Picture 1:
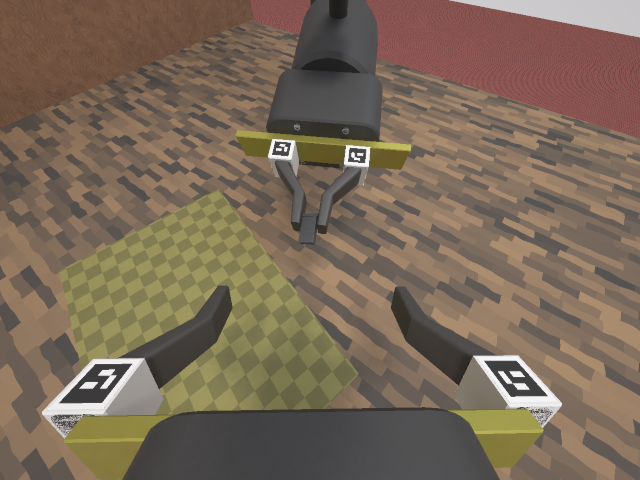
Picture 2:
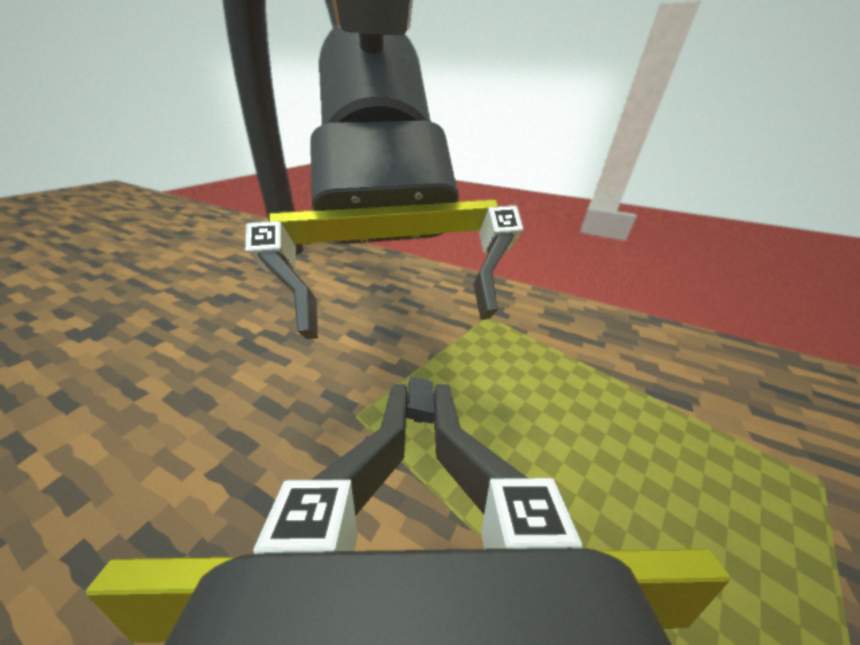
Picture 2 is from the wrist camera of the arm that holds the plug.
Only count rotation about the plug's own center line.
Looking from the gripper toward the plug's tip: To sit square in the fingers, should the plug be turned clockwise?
No
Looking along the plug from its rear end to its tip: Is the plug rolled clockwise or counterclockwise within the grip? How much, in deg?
16 degrees clockwise
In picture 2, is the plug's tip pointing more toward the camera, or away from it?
Away
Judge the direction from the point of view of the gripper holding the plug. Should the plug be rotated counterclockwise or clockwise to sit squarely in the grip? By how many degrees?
16 degrees counterclockwise
